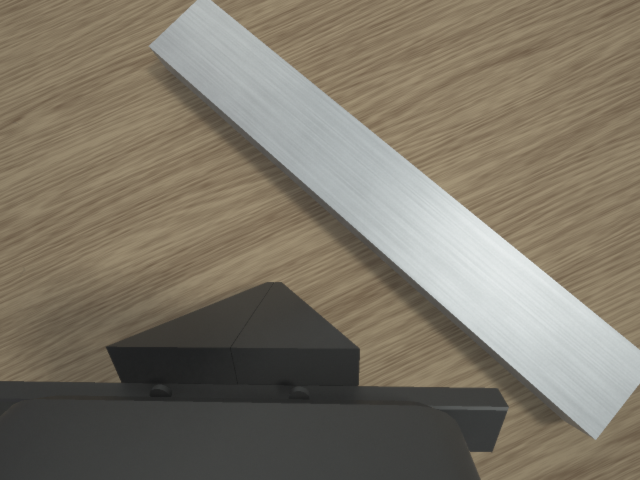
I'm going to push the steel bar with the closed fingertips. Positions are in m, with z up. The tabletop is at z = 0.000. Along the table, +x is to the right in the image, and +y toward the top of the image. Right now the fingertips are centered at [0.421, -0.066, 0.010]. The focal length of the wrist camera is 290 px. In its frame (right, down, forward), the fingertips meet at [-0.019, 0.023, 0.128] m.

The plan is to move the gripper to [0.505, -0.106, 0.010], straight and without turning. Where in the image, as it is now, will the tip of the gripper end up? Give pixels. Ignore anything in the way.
[479, 393]

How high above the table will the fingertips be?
0.010 m

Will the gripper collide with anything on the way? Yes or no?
No

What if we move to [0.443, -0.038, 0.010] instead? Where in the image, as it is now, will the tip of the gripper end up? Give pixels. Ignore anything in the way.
[325, 230]

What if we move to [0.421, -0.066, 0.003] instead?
[278, 292]

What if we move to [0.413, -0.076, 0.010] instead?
[257, 315]
